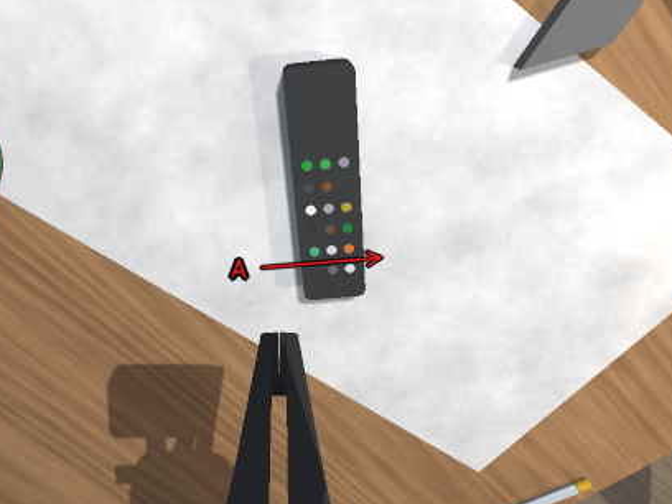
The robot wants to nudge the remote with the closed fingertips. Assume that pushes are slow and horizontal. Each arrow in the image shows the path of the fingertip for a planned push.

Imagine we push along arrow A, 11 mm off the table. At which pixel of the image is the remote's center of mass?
(326, 187)

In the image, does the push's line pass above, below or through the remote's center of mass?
Below it

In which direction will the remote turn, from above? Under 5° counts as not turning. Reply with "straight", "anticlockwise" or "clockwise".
anticlockwise
